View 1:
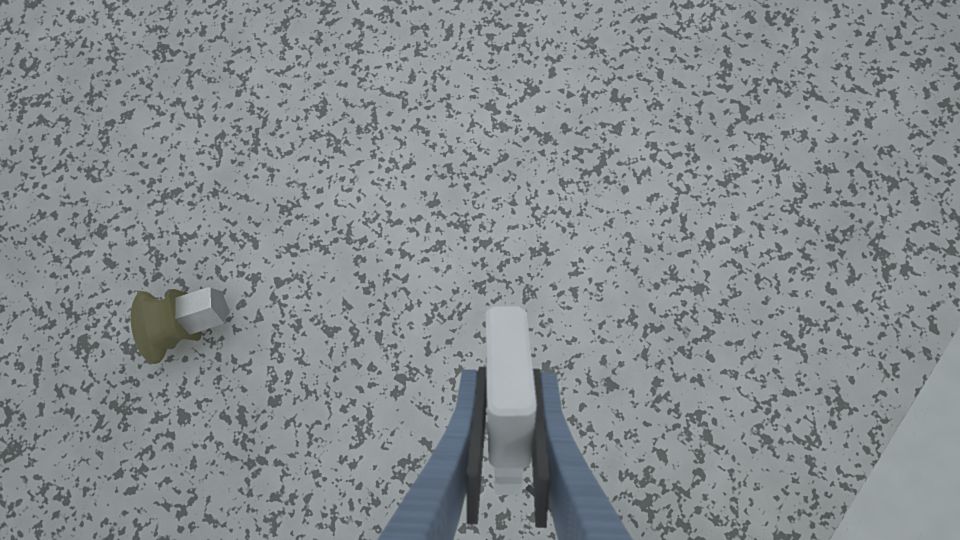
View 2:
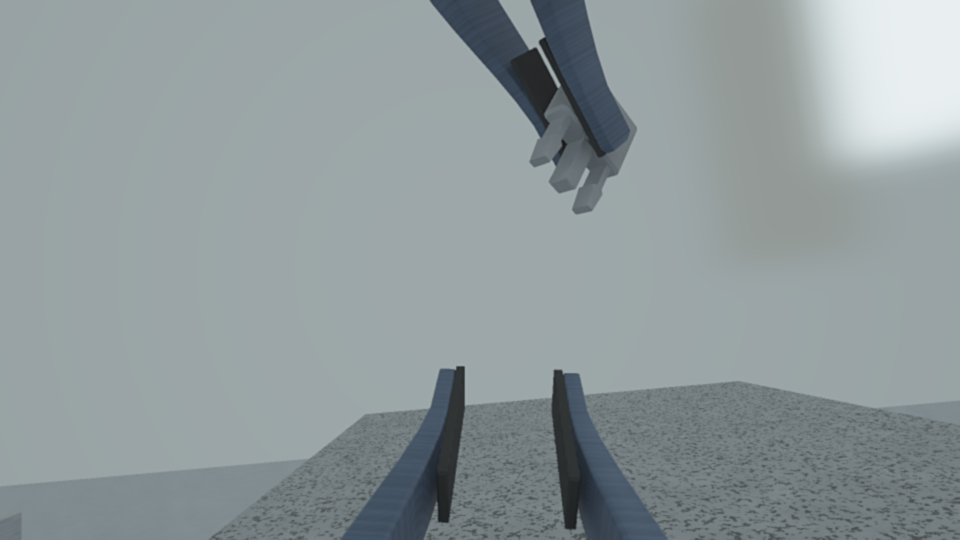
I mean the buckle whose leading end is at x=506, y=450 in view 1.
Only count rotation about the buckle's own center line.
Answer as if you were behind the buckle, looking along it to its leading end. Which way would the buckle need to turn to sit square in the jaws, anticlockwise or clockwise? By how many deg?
clockwise, 4 degrees
